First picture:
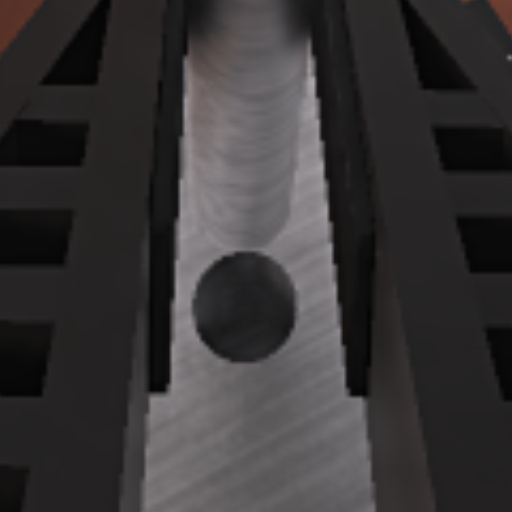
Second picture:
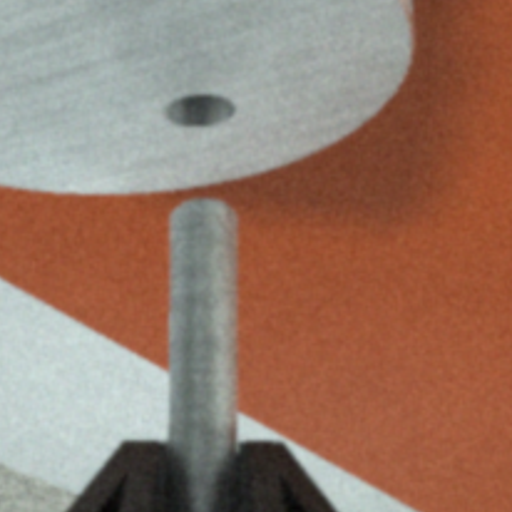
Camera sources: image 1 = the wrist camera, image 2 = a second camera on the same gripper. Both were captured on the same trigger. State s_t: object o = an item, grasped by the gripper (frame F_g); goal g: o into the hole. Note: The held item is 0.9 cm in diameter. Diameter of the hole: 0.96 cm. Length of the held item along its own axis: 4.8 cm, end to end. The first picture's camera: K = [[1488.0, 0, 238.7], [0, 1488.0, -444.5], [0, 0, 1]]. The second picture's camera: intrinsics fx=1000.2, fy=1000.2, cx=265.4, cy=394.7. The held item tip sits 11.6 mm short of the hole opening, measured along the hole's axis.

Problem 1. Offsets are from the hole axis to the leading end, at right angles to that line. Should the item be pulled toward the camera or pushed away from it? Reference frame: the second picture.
pulled

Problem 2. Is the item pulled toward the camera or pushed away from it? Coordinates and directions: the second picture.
pushed

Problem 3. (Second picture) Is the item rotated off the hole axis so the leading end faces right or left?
right

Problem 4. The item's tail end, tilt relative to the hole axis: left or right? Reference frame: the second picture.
left
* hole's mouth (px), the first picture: [244, 306]
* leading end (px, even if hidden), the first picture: [240, 204]
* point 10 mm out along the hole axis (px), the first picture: [237, 264]
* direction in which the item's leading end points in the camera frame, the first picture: [-0.02, 0.71, 0.71]
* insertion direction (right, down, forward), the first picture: [0.06, 0.71, 0.70]
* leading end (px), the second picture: [204, 207]
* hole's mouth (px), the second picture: [199, 111]
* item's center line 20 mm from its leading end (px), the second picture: [203, 353]
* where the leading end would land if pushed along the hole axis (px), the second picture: [197, 126]
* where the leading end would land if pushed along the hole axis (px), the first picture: [247, 255]
